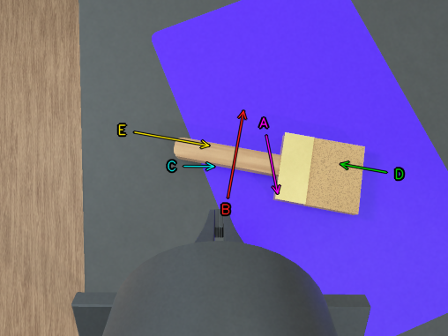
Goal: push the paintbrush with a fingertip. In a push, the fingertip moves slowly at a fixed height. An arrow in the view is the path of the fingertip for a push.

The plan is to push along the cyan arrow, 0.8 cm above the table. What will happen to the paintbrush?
It slides along with almost no turn.
